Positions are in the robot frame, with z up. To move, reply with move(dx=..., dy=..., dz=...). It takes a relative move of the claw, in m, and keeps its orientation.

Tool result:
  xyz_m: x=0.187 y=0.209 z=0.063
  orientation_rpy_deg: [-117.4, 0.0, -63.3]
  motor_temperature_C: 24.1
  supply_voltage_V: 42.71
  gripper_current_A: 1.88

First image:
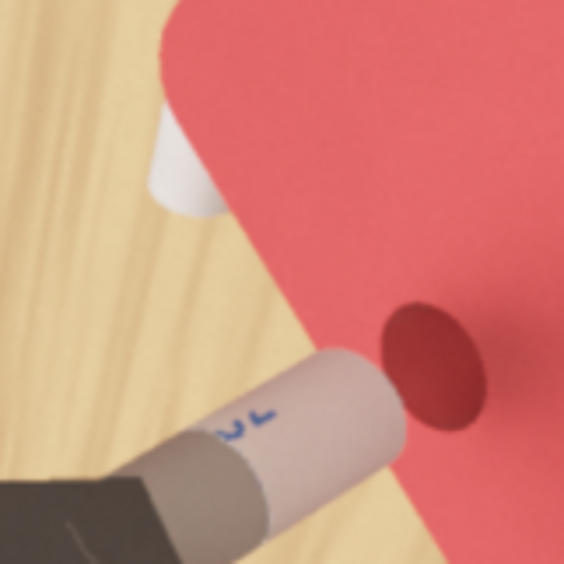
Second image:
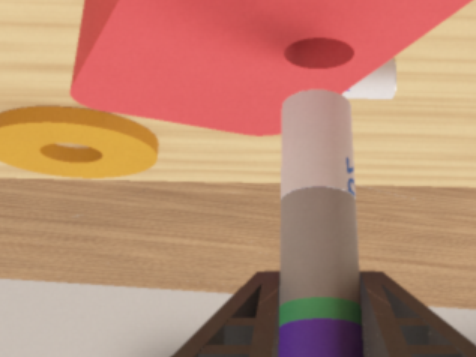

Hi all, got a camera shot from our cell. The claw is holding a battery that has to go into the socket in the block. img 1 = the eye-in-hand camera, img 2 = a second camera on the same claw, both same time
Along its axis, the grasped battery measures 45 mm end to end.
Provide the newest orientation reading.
[-117.4, 0.0, -63.3]

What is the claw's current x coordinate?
0.187
